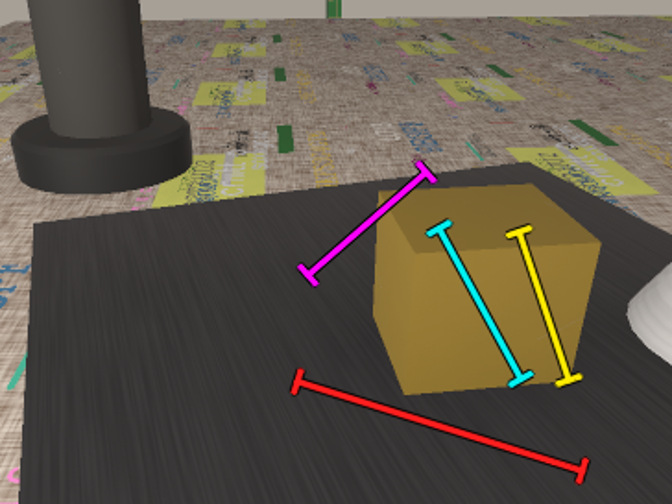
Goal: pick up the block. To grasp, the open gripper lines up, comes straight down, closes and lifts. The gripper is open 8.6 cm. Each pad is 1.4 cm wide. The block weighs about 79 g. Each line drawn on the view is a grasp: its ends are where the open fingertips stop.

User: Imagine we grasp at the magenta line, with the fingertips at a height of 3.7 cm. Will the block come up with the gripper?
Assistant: No.
